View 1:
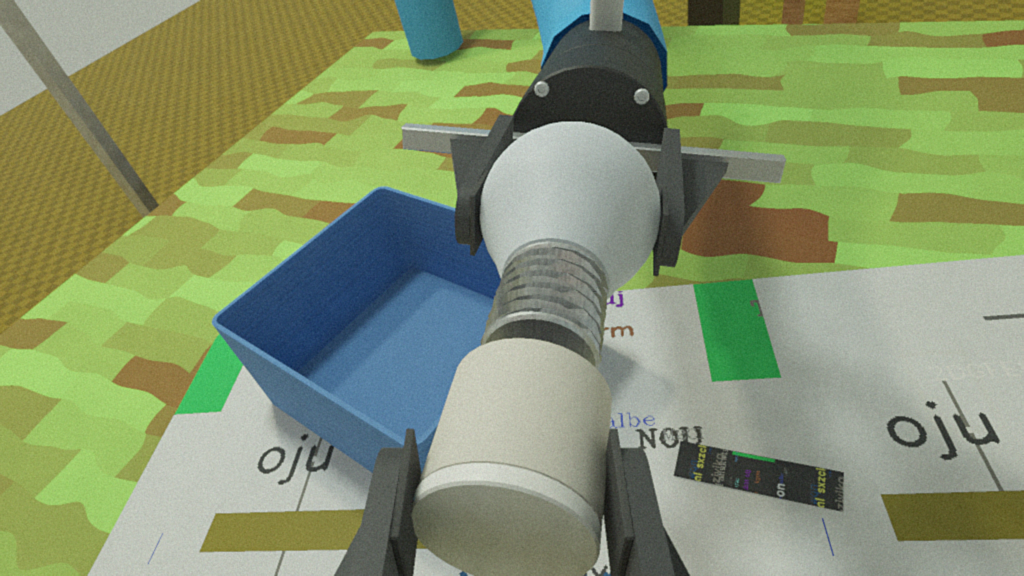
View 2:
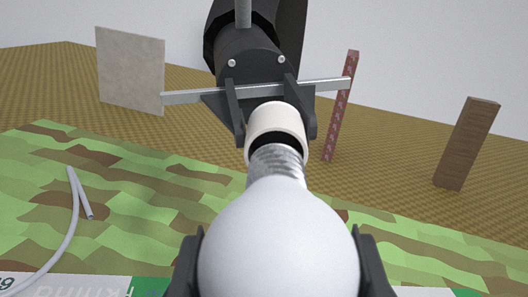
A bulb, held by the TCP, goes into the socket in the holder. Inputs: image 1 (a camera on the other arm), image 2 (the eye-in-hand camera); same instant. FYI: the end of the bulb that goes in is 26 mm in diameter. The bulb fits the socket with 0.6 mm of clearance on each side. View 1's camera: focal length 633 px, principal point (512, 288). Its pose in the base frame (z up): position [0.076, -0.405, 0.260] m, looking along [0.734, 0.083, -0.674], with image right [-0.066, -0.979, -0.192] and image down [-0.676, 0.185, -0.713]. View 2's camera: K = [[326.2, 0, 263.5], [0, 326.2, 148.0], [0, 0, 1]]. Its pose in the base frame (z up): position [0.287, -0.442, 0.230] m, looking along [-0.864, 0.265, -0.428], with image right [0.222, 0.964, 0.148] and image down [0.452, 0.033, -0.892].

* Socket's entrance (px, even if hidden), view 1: (532, 394)
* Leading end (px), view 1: (538, 360)
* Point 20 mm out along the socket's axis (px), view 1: (546, 325)
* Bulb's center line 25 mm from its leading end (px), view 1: (554, 285)
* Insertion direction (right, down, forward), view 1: [-0.18, 0.64, -0.75]
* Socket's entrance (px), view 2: (275, 155)
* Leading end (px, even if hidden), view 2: (276, 166)
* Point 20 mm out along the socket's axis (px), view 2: (276, 179)
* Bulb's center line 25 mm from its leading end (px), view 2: (276, 201)
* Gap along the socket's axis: 9.2 mm
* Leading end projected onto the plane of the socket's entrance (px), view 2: (275, 155)
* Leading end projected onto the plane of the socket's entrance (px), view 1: (532, 394)
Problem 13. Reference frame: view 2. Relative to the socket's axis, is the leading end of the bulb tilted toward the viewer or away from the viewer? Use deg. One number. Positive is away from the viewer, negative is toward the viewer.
0
